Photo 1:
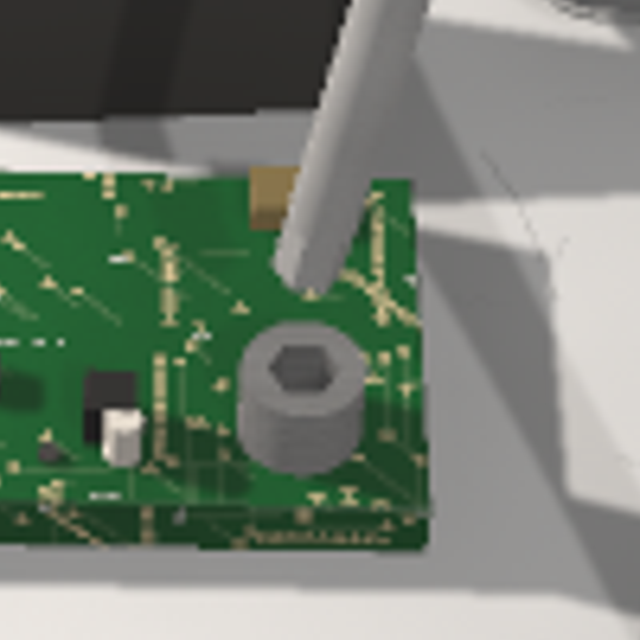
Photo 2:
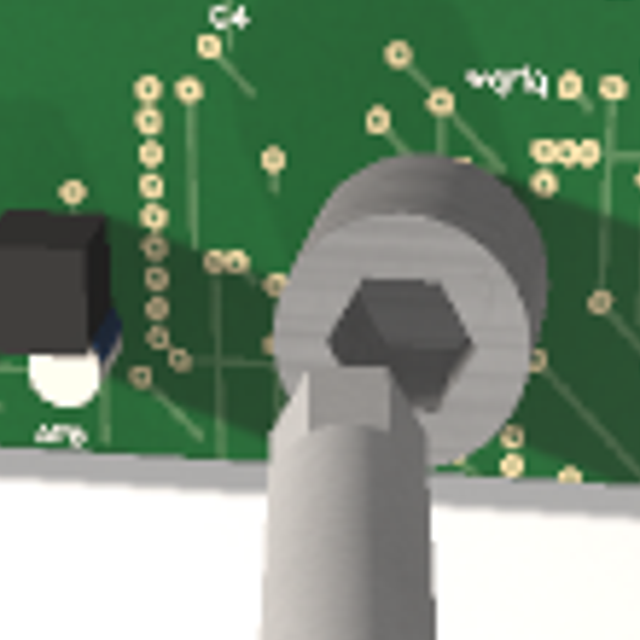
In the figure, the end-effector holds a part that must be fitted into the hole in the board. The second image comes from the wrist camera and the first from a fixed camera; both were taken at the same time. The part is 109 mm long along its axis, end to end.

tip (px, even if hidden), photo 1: (305, 271)
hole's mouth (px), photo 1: (304, 368)
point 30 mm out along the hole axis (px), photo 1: (318, 209)
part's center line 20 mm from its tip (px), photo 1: (339, 164)
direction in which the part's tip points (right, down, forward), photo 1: [-0.18, 0.63, 0.76]
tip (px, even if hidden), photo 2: (348, 429)
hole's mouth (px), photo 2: (401, 345)
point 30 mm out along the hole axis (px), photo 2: (326, 546)
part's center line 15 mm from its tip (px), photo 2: (348, 540)
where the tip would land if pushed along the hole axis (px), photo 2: (389, 323)
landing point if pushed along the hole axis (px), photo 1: (297, 360)

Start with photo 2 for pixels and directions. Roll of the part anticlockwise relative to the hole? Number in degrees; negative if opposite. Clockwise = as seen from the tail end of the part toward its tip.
0

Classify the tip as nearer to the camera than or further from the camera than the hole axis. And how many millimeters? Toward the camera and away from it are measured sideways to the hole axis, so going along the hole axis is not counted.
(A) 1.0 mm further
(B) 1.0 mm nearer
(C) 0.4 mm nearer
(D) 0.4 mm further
B

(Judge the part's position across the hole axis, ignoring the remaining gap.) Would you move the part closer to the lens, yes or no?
No

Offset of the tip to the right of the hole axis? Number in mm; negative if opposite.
-1.2

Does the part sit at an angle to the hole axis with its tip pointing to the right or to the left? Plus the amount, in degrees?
8° left

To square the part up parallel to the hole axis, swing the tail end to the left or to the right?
left

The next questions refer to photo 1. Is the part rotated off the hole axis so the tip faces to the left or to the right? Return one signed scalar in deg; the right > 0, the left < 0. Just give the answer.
-9

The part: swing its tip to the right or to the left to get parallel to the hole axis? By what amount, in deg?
9° right
